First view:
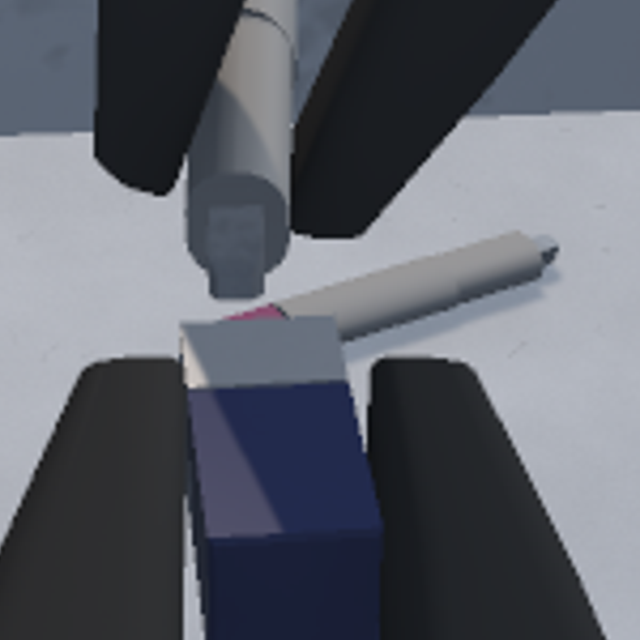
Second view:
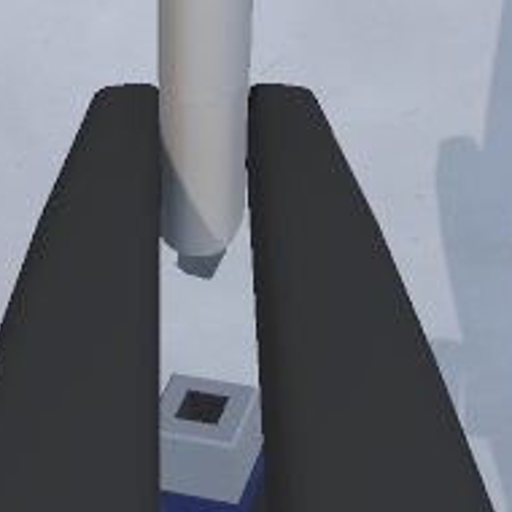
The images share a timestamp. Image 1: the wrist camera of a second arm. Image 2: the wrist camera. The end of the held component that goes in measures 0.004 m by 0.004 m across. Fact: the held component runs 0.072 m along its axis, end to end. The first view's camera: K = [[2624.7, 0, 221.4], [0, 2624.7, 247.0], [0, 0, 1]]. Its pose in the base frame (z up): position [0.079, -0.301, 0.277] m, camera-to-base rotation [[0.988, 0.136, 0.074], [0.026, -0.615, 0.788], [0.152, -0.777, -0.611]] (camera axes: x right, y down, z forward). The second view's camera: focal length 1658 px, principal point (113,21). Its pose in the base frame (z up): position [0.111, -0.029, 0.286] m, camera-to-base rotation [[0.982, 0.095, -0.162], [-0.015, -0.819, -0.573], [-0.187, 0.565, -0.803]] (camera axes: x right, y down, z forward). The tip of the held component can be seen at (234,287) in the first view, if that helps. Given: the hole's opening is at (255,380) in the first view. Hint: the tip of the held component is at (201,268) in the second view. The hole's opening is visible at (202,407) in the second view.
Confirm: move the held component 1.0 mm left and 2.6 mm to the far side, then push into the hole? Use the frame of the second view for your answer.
No. That move goes the wrong way. Swing the held component's tail end 3° left and 11° to the far side, pivoting on its tip. Twist it 2° counterclockwise, as seen from its tail end. Shift the held component 1.0 mm left and 2.6 mm to the near side. Then push it straight in.
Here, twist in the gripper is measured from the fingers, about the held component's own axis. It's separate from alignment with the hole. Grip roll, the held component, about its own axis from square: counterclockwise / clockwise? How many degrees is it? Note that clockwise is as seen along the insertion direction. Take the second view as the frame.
21° clockwise
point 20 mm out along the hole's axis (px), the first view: (229,228)
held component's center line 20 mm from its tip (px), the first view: (241,122)
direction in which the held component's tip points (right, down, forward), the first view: [-0.03, 0.64, -0.77]
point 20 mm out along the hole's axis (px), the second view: (190,254)
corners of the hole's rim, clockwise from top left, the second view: (188,390), (228,397), (215,424), (175,417)
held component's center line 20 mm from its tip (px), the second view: (203,125)
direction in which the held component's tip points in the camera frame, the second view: [0.02, 0.80, 0.60]
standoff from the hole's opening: 16.3 mm
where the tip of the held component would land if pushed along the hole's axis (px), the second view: (210,391)
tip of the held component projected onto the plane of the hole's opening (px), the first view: (256,414)
